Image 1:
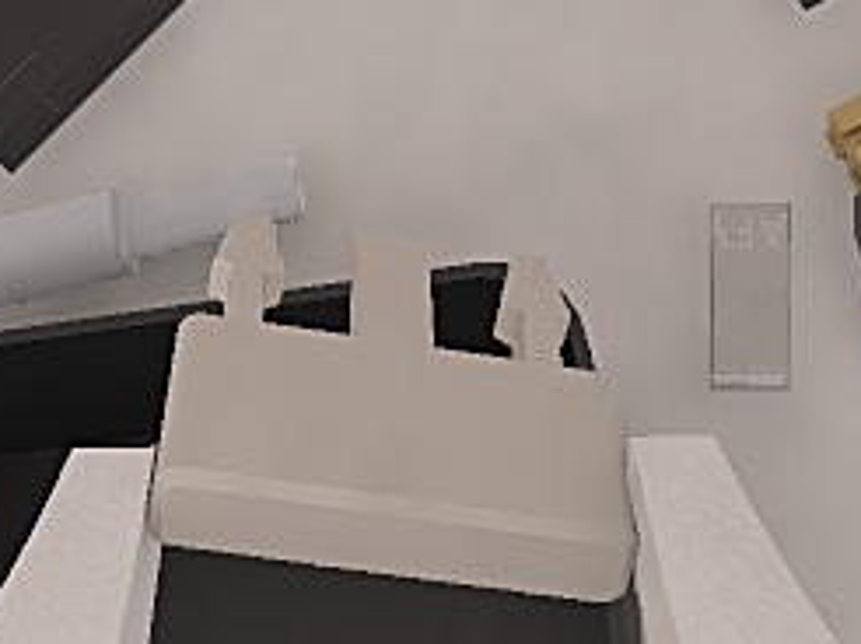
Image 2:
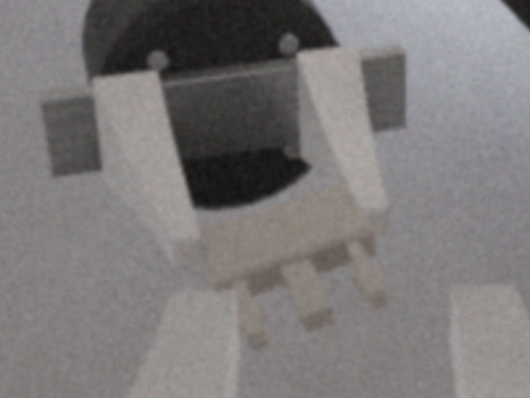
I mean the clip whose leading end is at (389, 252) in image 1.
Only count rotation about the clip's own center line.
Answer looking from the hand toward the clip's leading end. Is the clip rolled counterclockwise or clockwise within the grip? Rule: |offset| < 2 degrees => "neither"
Clockwise
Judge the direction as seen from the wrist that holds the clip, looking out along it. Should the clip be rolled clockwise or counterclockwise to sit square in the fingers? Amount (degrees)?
Counterclockwise, 11 degrees
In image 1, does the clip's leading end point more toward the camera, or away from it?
Away
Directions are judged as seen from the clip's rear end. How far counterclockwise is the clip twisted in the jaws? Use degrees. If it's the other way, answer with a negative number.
-11
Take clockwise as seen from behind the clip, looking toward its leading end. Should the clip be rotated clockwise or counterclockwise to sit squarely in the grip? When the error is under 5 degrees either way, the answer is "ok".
Counterclockwise
